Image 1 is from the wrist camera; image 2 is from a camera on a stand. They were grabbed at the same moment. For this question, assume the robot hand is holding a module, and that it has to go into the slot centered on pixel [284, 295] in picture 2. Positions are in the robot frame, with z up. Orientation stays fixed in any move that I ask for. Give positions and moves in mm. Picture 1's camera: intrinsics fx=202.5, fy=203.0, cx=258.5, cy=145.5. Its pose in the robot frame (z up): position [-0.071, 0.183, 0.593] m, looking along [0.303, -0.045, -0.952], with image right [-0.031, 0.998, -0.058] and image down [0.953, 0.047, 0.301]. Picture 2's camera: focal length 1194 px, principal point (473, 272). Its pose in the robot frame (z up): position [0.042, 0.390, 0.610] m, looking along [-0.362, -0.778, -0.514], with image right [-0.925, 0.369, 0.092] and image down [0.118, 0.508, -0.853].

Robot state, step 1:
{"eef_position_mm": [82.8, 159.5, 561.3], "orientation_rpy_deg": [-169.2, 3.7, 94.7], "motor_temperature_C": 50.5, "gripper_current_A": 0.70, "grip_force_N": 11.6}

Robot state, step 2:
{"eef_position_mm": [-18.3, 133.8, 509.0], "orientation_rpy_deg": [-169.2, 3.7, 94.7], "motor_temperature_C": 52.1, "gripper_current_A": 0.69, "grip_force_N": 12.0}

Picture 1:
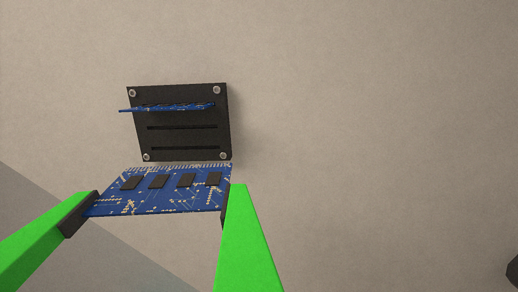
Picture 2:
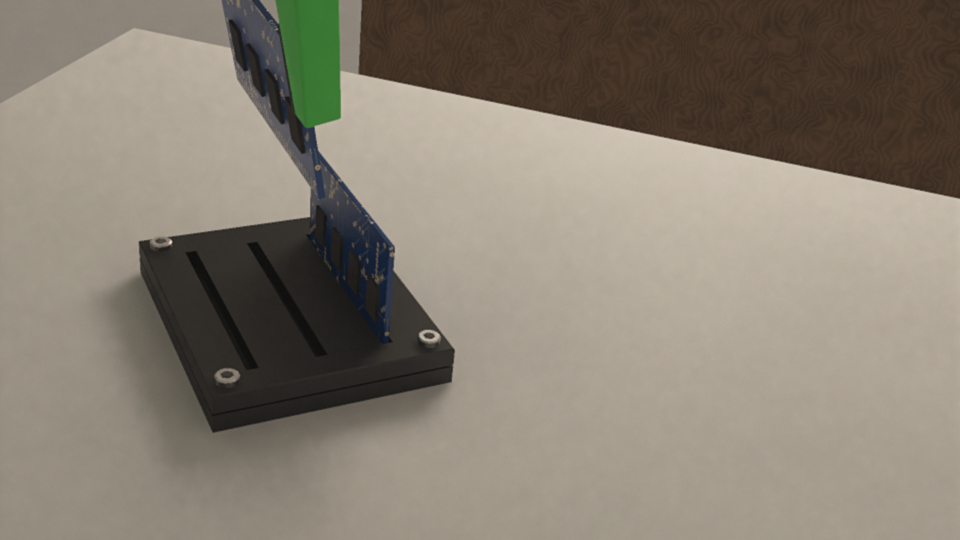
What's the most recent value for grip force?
12.0 N
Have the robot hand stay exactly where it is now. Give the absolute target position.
[-18.3, 133.8, 509.0]
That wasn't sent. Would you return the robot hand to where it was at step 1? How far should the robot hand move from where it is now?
[101.1, 25.7, 52.3]
